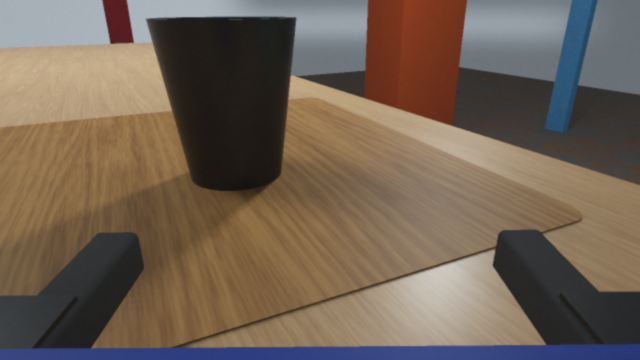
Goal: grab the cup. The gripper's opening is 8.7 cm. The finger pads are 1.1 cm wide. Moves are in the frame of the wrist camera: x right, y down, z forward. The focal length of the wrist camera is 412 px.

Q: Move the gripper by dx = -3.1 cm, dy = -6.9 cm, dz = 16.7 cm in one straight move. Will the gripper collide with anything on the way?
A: Yes.

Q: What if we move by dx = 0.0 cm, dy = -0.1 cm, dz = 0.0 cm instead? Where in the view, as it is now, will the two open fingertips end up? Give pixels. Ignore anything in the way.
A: [143, 244] and [492, 242]
